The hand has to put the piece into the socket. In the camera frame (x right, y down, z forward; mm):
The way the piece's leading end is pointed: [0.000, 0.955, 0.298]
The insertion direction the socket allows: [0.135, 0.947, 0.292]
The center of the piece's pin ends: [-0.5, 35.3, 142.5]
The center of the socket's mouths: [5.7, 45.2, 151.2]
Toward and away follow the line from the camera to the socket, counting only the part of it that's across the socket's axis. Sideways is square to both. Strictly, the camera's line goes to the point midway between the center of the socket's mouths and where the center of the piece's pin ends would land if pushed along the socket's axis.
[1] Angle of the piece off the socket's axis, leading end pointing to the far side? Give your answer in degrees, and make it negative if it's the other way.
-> 0.7

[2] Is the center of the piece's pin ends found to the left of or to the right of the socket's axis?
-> Left

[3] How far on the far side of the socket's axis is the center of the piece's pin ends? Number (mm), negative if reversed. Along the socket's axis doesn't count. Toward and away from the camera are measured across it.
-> -5.0

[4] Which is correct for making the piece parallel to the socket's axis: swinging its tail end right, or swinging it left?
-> Left
